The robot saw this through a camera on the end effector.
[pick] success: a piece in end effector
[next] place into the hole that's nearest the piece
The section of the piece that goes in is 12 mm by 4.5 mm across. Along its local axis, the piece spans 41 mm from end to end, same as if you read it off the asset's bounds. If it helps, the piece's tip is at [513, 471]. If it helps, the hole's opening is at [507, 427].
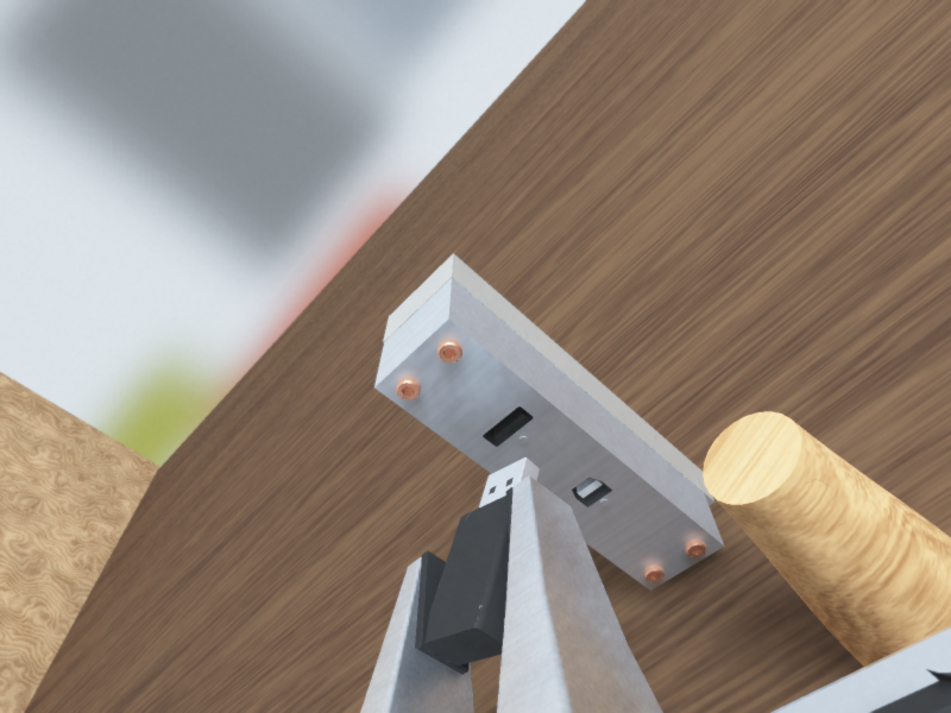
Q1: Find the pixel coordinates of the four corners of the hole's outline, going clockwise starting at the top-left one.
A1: [481, 436], [519, 405], [534, 417], [496, 447]
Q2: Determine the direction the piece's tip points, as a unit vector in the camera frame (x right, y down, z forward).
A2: [0.25, -0.64, 0.73]
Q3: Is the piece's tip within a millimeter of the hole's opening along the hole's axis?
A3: No
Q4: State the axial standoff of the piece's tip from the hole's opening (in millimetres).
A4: 14.7
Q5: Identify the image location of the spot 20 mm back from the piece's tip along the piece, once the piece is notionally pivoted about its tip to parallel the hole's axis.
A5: [518, 541]
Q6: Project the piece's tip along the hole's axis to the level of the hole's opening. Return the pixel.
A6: [511, 429]
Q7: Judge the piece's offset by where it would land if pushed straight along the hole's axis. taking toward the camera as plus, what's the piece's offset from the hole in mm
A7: -0.9 mm
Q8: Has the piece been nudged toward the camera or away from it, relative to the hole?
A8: Away from it
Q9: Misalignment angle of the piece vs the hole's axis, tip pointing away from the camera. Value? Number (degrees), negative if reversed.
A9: -7.7
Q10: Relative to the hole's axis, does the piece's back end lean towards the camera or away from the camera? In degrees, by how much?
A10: 7.7° away
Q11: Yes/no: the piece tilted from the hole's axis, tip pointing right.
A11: Yes
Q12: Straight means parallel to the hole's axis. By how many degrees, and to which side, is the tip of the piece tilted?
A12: 14.7° to the right
